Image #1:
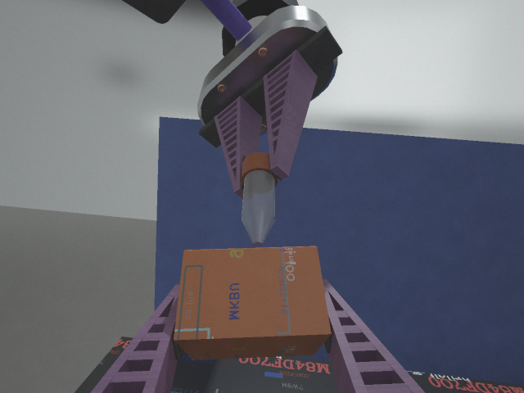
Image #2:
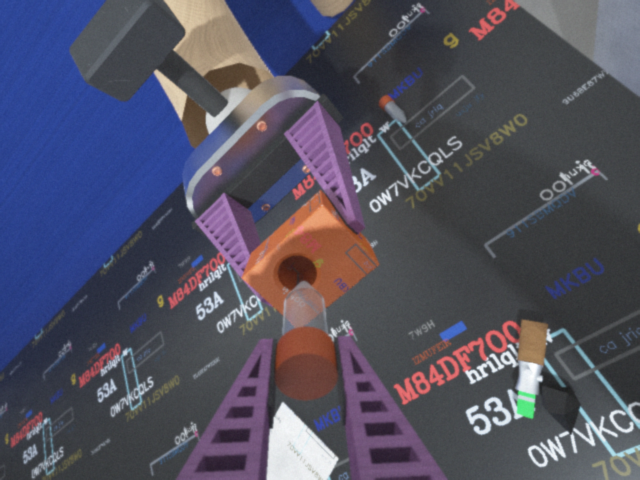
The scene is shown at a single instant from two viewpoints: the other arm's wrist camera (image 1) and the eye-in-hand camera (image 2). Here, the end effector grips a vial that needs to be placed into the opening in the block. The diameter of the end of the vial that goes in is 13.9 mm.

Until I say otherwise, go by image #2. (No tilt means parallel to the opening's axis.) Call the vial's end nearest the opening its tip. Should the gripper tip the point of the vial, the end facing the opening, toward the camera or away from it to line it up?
Away from it
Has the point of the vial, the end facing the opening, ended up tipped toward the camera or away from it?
Toward the camera
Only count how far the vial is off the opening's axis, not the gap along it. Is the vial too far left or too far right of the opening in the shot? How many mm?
Right, 2.7 mm
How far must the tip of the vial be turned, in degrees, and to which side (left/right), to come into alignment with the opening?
2 degrees, right
